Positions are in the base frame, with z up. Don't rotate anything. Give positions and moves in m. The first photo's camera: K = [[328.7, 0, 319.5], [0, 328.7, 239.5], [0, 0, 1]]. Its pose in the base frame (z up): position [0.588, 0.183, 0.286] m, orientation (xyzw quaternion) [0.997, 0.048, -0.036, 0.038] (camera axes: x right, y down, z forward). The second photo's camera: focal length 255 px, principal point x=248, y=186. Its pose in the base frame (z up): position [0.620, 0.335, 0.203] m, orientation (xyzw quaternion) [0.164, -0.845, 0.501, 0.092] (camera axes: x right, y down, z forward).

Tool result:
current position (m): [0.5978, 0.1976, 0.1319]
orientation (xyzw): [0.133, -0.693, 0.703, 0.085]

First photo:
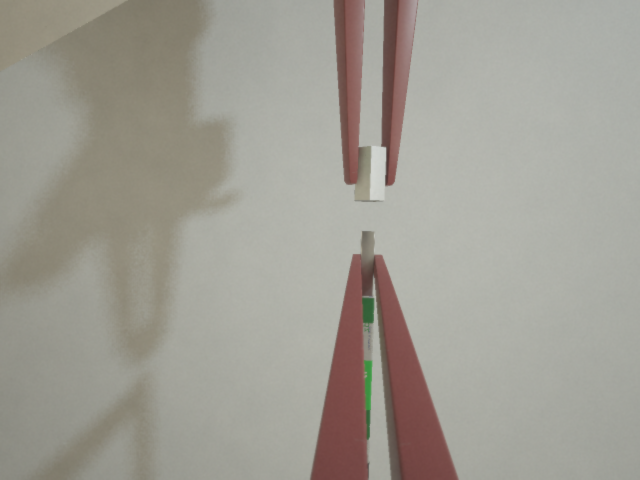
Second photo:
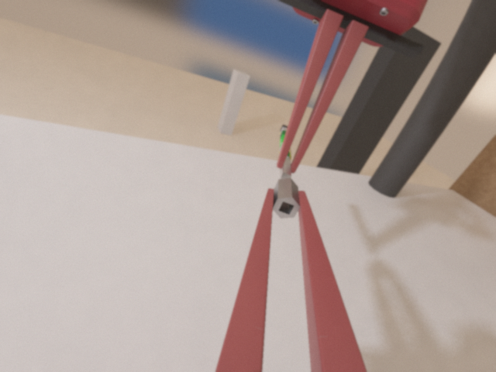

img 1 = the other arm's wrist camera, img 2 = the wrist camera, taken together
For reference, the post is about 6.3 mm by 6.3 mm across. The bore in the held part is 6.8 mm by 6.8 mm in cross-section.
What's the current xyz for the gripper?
[0.5978, 0.1976, 0.1319]
